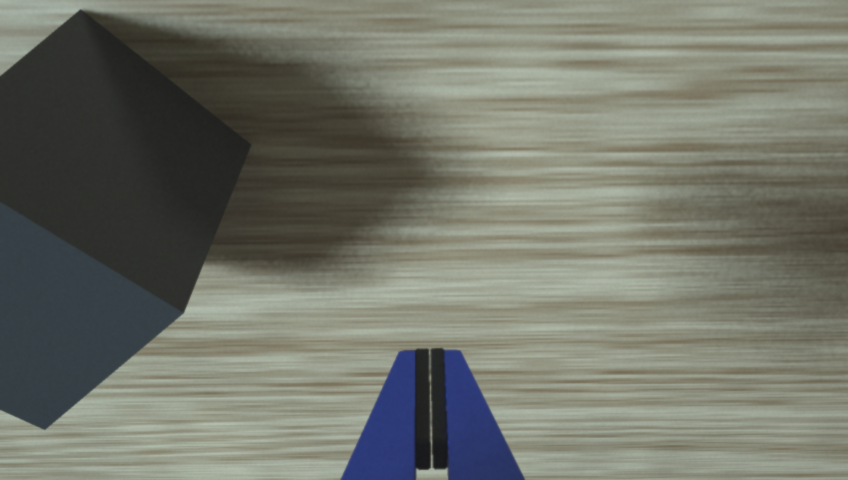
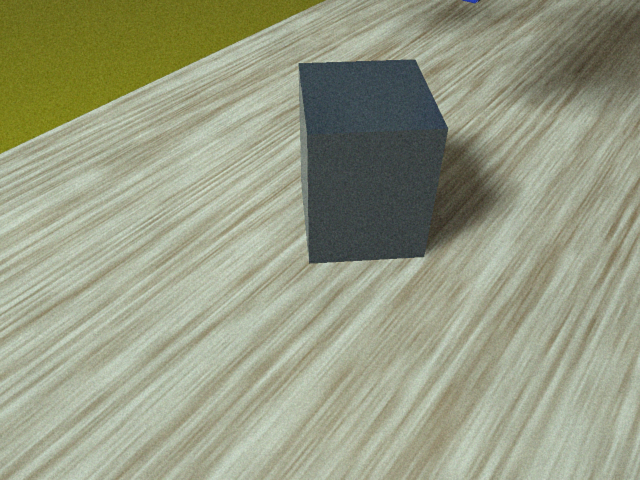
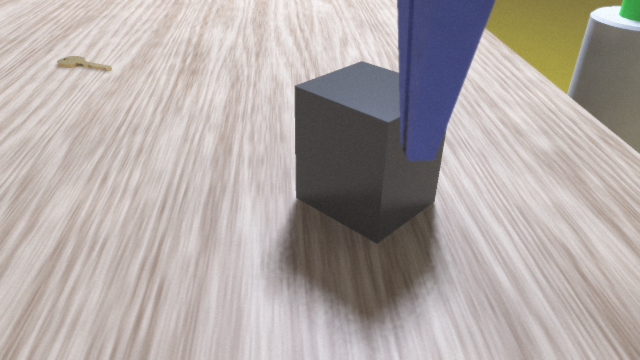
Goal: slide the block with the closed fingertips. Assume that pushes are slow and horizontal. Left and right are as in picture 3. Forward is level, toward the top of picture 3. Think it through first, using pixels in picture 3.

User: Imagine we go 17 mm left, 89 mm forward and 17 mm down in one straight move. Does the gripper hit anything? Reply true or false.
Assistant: Path of the gripper's tip: (416, 153) to (345, 91)
Height above the table: 72 mm to 56 mm
After 62 mm, a finger hits the block at (371, 108).
Answer: true
